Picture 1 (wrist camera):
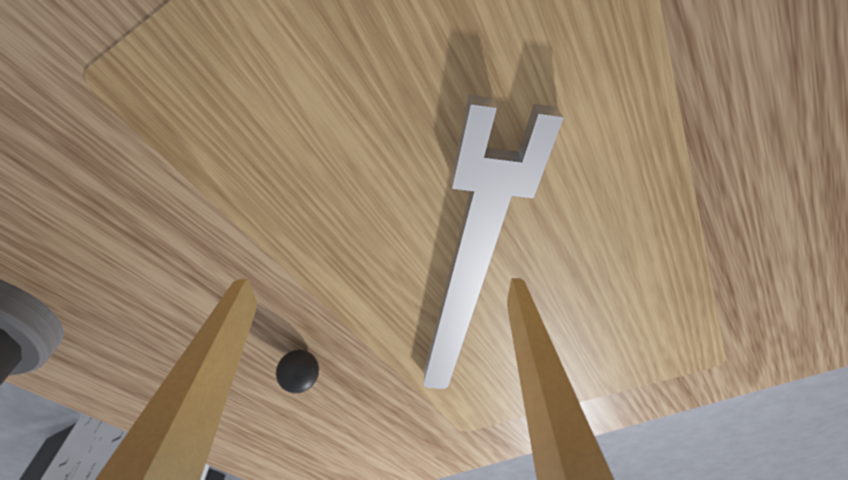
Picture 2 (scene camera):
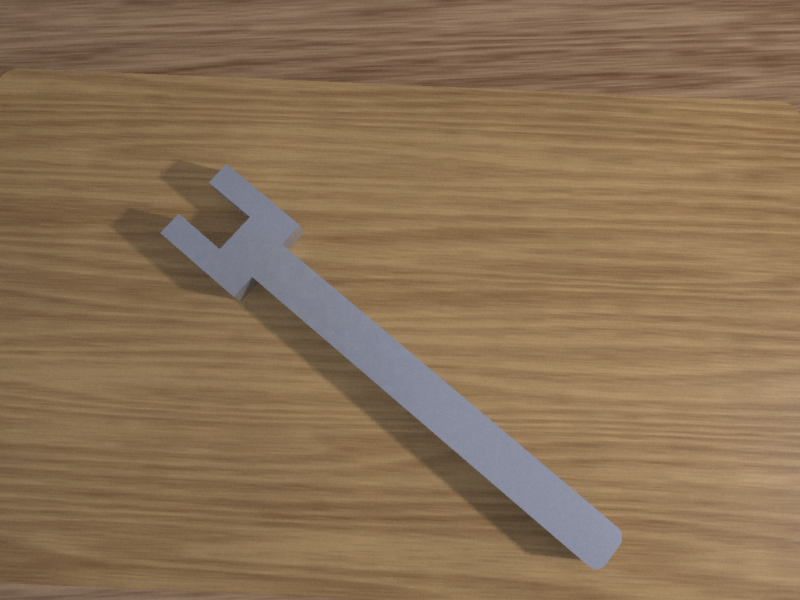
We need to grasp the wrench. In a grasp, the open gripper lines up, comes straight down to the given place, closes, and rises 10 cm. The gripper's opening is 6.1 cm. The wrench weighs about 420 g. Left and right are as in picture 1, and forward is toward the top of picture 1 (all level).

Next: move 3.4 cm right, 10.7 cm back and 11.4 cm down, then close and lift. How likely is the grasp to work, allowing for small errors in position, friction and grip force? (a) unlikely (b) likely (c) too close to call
b
